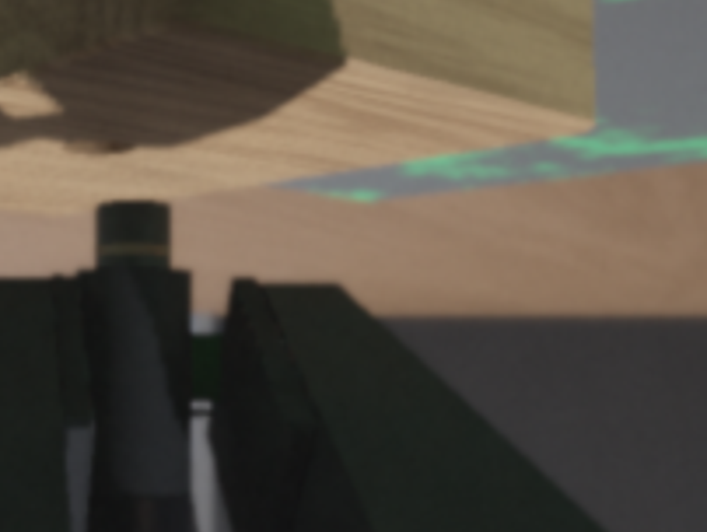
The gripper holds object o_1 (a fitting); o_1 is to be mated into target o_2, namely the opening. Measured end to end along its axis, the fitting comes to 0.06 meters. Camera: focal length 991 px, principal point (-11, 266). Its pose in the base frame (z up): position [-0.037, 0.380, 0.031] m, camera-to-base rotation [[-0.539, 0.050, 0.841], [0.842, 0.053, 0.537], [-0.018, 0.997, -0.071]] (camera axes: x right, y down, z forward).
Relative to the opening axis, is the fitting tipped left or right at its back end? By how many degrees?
0 degrees
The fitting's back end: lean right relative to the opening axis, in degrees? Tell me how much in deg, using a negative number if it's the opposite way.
0
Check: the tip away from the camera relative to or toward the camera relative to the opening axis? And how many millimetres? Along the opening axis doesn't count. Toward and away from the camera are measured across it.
Toward, 13.8 mm
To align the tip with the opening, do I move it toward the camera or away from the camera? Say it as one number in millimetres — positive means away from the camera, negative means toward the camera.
13.8
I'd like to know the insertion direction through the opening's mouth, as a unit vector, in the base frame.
[0.00, 0.00, -1.00]
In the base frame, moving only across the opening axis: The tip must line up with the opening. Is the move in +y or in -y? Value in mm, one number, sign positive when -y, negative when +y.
-6.3
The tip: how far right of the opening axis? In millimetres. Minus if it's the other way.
3.3
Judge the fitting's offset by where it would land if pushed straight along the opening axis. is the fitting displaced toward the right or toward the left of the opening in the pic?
toward the right
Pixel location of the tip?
(133, 204)
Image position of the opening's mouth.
(97, 148)
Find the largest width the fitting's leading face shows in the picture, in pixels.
77 px
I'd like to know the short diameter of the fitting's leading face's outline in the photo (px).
10 px
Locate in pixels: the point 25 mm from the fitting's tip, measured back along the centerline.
(131, 507)
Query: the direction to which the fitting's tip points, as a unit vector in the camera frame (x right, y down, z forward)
[0.02, -1.00, 0.07]
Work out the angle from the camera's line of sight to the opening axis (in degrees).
79 degrees
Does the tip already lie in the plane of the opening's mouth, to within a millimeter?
No
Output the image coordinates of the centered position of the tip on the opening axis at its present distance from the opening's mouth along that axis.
(97, 223)
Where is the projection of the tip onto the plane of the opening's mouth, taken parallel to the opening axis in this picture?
(134, 117)
